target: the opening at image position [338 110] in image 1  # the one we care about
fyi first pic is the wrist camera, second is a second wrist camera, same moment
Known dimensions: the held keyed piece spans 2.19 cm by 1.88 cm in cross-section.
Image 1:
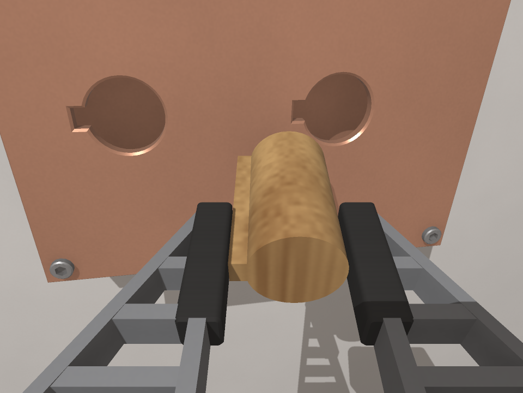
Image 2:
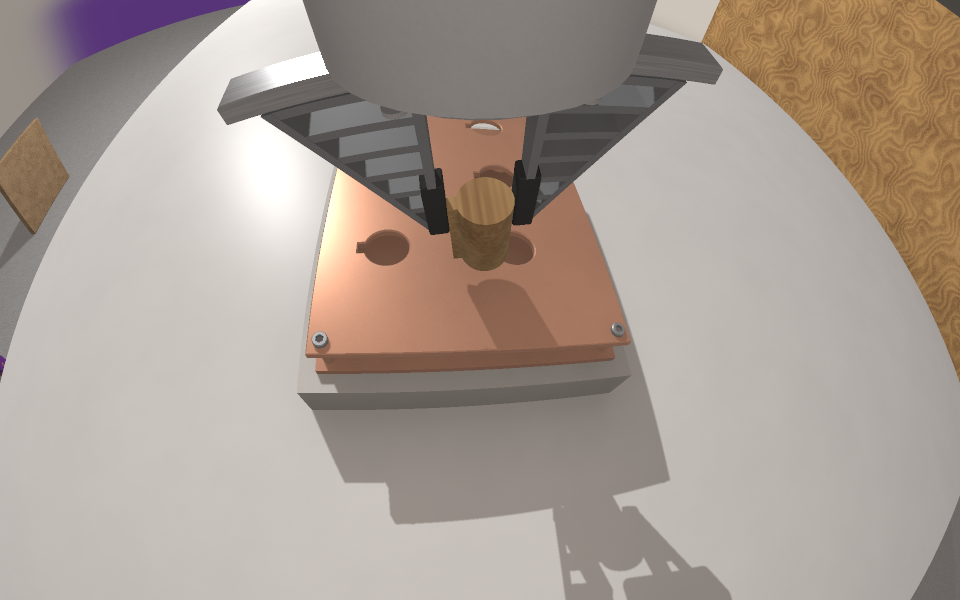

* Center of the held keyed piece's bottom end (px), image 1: (287, 163)
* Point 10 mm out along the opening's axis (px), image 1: (352, 121)
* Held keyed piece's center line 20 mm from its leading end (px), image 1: (292, 218)
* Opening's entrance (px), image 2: (513, 247)
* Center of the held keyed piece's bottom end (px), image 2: (484, 249)
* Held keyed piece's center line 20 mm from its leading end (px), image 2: (484, 223)
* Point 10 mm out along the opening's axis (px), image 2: (518, 231)
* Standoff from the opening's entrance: 10.3 mm
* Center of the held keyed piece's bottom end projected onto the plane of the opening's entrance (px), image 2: (480, 265)
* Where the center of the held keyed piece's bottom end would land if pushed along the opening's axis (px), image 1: (278, 149)

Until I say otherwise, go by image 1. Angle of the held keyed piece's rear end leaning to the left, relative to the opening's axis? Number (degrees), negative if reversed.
10

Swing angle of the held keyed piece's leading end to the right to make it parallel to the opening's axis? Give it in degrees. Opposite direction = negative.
-10

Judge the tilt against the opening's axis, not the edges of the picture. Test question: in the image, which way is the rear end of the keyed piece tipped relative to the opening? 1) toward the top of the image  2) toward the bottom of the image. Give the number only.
2

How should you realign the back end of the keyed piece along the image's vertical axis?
Tilt it up

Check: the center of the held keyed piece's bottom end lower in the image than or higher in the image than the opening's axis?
Lower

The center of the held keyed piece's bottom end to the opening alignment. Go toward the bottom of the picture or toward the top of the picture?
Up

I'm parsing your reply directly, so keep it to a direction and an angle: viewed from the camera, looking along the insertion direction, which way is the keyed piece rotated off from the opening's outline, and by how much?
counterclockwise 2°

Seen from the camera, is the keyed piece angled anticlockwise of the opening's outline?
Yes

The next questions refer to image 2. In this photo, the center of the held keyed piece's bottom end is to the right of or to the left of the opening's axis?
Left
